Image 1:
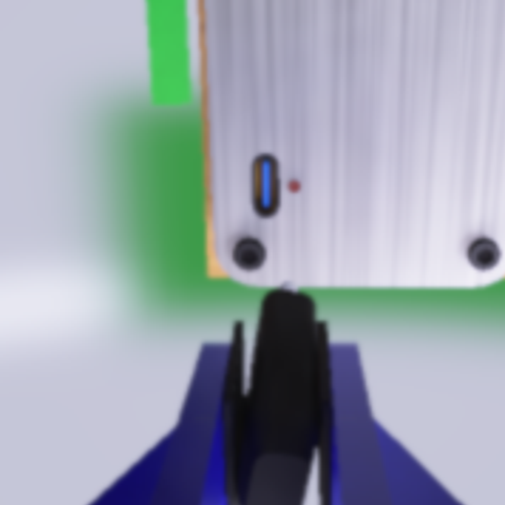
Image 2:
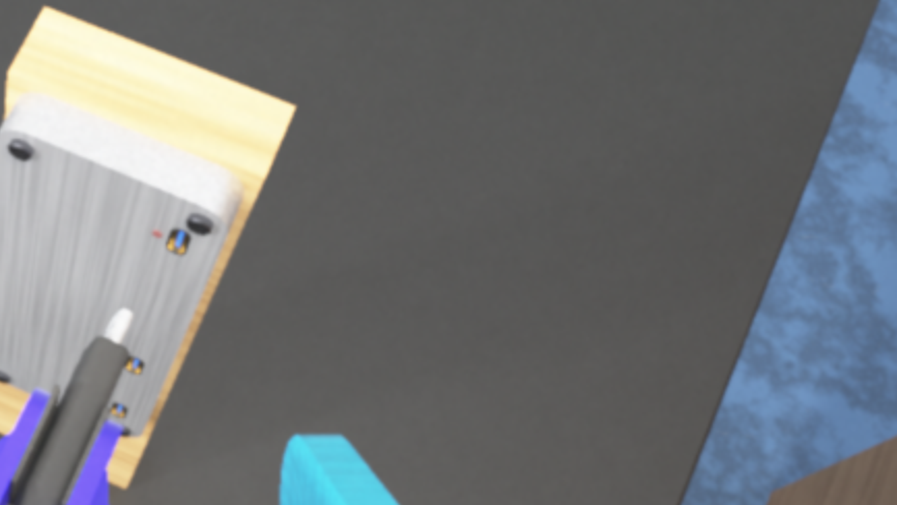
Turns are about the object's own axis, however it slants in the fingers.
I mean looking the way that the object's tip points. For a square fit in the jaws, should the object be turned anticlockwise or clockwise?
Anticlockwise
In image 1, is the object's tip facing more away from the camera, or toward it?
Away
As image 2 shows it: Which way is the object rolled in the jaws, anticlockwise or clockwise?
Clockwise
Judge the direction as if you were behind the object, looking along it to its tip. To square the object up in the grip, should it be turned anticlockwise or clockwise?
Anticlockwise
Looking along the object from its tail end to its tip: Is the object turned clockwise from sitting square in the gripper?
Yes
